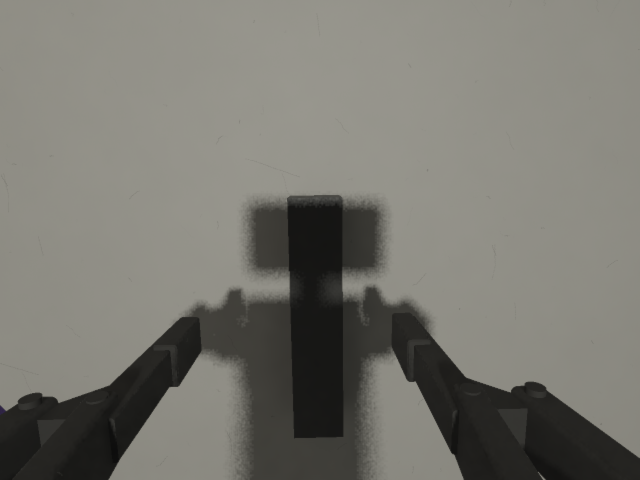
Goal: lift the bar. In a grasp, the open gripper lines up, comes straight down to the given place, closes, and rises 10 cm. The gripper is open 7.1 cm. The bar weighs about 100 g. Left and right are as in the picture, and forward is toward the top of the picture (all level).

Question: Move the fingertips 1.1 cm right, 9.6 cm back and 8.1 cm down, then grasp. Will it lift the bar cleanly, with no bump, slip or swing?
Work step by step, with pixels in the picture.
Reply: Open fingertips: (263, 426) and (377, 424)
Their height above the table: 1.8 cm
Way in: clear.
The fingers overlap it by 0.8 cm from their tips.
Width at the pads: 2.9 cm
Once gripped, the pads press on it head-on.
Weight: about 100 g
Center of mass: (316, 315), 6.9 cm horizontally from the middle of where it's gripped
The pads can hold that.
Answer: Yes
